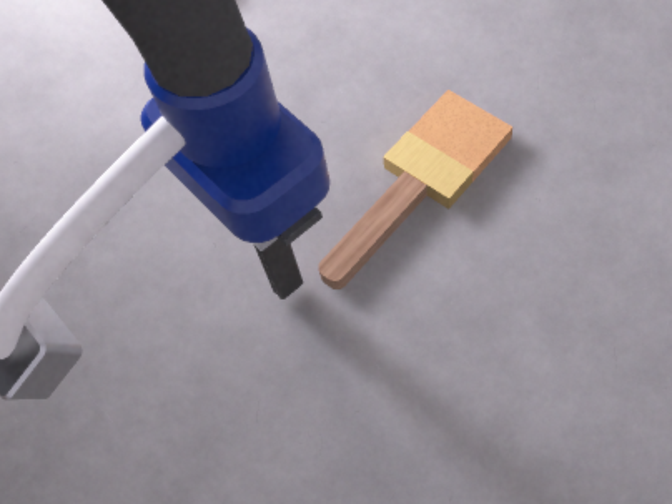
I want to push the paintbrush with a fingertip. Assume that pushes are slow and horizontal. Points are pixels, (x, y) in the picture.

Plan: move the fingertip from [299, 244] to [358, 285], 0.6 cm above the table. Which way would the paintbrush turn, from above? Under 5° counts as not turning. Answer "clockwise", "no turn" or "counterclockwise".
counterclockwise
